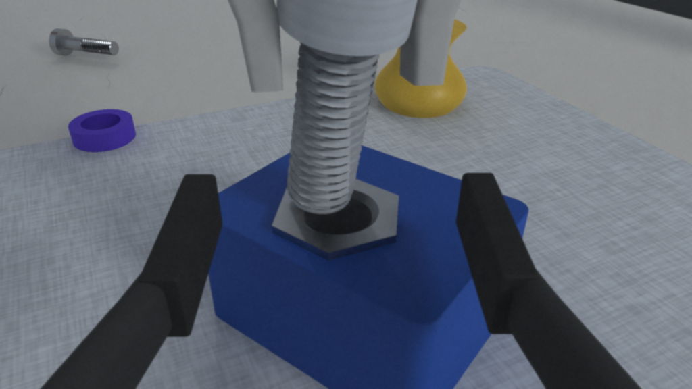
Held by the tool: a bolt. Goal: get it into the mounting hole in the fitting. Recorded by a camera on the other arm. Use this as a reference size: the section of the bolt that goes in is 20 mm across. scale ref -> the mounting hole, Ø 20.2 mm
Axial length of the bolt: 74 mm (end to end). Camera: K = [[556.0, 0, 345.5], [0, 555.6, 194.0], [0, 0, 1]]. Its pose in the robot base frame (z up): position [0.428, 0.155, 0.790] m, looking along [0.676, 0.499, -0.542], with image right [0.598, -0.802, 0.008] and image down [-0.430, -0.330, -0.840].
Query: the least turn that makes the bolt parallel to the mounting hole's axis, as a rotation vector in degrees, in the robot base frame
[-13, 5, 0]
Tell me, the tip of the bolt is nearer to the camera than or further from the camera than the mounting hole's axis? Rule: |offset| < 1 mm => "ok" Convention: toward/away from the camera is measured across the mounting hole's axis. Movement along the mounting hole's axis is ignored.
further
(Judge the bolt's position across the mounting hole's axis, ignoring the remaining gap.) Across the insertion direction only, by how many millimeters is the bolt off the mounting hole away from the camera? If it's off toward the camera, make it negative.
+6.3 mm
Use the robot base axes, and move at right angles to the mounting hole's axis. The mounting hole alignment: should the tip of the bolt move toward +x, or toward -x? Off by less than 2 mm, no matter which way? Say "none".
none
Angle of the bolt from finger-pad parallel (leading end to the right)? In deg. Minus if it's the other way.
-6
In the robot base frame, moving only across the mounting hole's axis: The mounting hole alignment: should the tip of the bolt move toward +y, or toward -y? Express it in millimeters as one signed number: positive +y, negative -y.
-8.2
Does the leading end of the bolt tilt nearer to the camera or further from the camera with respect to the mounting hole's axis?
further
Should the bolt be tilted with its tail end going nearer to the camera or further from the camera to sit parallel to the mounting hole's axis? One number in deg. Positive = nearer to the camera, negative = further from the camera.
-12
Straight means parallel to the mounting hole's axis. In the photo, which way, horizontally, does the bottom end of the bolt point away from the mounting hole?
Left
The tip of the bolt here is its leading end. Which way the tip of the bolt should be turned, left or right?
It should be turned to the right.
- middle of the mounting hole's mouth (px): (338, 209)
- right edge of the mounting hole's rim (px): (372, 209)
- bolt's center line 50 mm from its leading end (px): (340, 43)
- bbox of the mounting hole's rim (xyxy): [303, 191, 372, 230]
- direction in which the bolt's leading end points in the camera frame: [-0.13, 0.71, 0.69]
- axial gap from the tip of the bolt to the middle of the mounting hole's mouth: 2.3 mm
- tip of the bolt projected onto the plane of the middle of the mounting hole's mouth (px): (319, 198)
